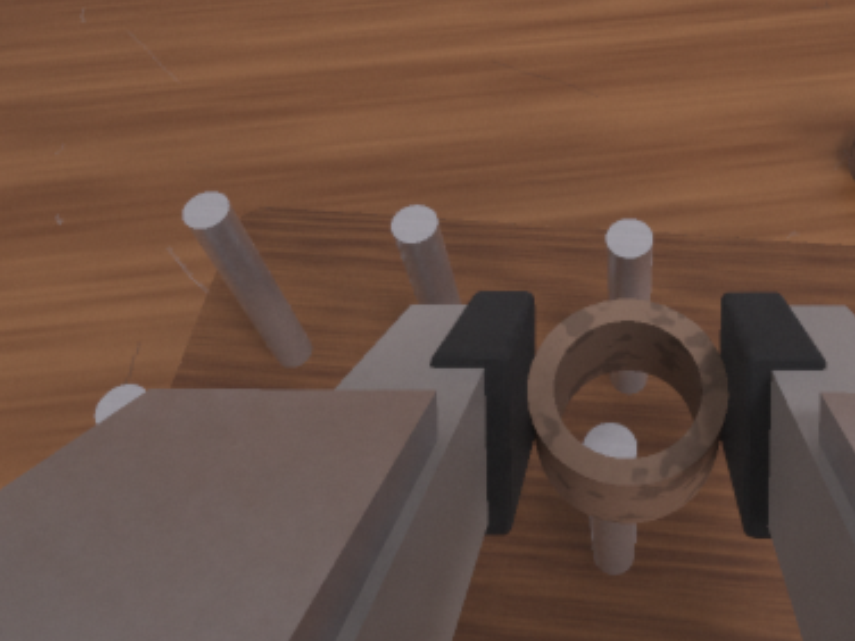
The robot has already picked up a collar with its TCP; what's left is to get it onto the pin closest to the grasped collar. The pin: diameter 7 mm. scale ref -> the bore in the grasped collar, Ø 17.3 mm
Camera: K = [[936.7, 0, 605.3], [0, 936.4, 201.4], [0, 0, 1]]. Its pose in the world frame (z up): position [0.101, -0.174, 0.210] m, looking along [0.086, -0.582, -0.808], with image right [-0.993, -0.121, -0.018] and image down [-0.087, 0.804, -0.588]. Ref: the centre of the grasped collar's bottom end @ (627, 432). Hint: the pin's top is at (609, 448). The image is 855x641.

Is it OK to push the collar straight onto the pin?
Yes. It's lined up and straight, so push it straight on.
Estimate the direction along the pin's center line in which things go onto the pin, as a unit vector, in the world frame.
[0.00, 0.00, -1.00]
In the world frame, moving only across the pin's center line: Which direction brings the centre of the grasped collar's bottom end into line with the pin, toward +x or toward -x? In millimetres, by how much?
+x, 2.0 mm
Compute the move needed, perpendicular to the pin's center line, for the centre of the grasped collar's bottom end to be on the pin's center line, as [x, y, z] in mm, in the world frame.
[2.0, 2.0, 0.0]
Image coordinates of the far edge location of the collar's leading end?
(625, 350)
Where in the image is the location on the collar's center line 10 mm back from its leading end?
(627, 399)
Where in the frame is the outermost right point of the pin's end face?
(637, 448)
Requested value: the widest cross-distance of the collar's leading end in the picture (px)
182 px
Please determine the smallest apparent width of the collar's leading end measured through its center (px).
173 px
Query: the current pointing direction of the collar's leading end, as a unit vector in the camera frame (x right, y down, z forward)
[0.01, 0.59, 0.81]
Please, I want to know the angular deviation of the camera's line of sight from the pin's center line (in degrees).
21.3°
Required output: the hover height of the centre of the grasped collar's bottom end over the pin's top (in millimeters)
1.1 mm
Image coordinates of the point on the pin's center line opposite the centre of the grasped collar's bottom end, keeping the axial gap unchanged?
(609, 445)
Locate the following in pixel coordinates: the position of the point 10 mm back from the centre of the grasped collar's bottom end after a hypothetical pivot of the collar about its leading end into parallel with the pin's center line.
(627, 399)
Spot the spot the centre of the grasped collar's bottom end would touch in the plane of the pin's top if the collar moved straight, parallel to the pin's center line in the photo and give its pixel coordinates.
(627, 435)
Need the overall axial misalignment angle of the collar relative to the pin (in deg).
0.3°
